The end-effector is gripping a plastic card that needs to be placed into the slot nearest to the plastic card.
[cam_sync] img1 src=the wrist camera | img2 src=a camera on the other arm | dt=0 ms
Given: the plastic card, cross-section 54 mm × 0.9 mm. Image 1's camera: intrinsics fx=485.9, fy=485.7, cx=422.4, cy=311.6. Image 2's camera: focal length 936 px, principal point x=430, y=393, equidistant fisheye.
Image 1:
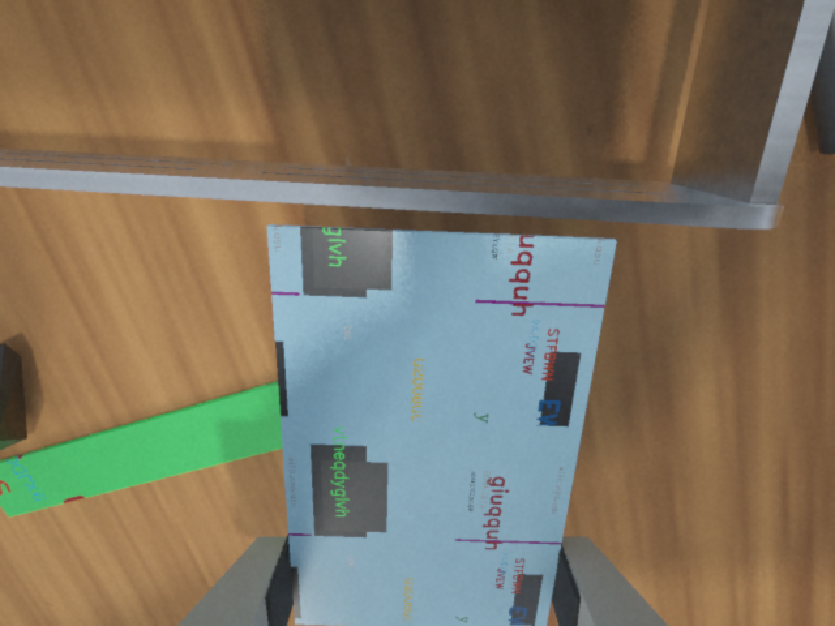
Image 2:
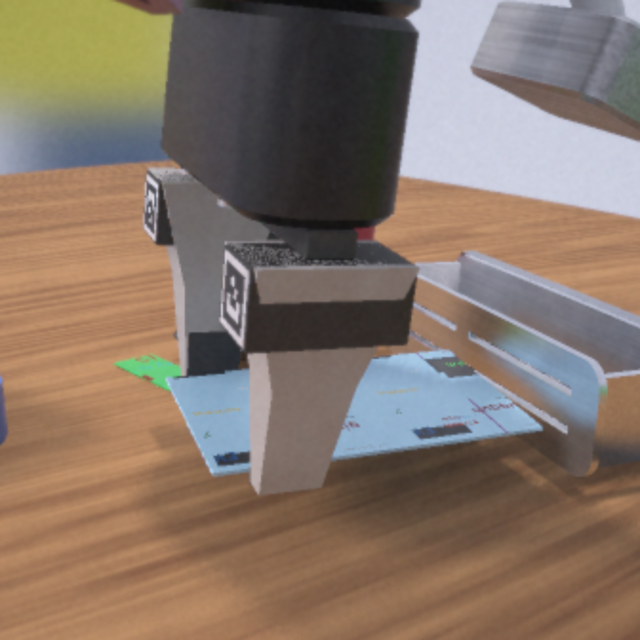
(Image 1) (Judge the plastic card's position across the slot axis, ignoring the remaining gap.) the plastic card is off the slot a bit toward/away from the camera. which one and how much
toward, 2.8 mm
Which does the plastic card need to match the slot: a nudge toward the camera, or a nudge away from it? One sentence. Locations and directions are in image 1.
It needs a nudge away from the camera.
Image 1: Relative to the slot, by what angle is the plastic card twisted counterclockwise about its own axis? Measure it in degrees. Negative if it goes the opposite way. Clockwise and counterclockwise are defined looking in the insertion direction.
-5.6
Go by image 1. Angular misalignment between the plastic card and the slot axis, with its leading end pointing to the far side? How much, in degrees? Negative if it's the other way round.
0.0
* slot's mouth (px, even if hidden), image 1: x=457, y=192
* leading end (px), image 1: x=442, y=231
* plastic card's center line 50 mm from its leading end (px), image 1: x=428, y=492
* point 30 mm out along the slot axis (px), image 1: x=445, y=365
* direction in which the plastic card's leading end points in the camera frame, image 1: [0.04, -0.94, -0.35]
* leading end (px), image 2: x=492, y=386
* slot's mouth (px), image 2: x=512, y=396
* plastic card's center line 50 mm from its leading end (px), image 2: x=323, y=406
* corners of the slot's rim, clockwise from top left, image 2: x=468, y=367, x=564, y=426, x=563, y=430, x=468, y=371
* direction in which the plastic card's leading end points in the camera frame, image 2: [0.90, -0.10, 0.43]
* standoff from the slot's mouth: 5.8 mm
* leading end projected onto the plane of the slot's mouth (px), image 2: x=510, y=384
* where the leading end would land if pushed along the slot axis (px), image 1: x=444, y=193
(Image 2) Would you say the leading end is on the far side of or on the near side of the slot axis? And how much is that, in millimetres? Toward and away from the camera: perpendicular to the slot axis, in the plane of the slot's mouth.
far side, 0.6 mm
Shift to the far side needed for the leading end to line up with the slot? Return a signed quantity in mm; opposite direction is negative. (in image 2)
-0.6
